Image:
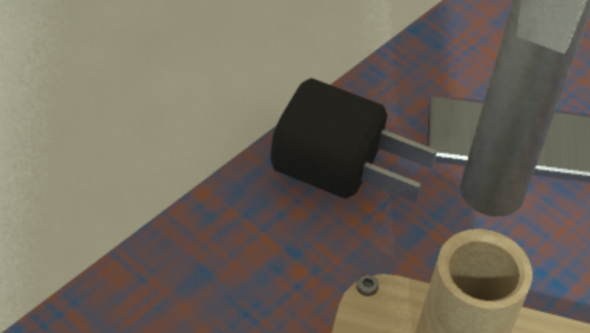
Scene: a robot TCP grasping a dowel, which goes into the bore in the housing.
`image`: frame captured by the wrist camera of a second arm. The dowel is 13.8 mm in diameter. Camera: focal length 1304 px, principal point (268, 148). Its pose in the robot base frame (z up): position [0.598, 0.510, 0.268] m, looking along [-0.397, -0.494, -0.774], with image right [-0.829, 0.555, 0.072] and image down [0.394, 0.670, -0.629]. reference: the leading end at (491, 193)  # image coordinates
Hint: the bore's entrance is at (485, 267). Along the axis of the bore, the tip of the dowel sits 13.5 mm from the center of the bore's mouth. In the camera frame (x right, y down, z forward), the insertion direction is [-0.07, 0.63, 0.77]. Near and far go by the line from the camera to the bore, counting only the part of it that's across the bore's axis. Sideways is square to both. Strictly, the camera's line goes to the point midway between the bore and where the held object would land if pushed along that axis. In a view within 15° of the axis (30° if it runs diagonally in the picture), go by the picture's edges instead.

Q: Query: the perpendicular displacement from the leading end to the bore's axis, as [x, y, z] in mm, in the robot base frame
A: [5.4, 8.5, 0.0]
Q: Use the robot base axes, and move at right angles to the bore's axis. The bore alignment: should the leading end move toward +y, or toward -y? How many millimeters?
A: 8 mm +y
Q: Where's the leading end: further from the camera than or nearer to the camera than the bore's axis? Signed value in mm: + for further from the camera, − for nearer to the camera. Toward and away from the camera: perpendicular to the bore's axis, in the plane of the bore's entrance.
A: 9
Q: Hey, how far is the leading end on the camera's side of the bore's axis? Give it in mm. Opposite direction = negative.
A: -9
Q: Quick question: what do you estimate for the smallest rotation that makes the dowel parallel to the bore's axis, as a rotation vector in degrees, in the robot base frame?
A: [0, 0, 0]
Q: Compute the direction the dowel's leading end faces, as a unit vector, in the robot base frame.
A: [-0.01, 0.01, -1.00]
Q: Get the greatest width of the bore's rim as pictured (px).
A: 73
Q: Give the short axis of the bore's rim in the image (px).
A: 57
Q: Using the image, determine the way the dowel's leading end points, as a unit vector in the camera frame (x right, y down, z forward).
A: [-0.06, 0.63, 0.77]
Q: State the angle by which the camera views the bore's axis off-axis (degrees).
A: 36
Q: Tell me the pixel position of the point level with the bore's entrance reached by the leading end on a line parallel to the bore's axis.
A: (479, 230)
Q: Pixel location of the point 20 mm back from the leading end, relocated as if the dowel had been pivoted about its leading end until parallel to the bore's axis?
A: (511, 133)
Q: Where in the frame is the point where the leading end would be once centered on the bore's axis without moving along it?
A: (497, 231)
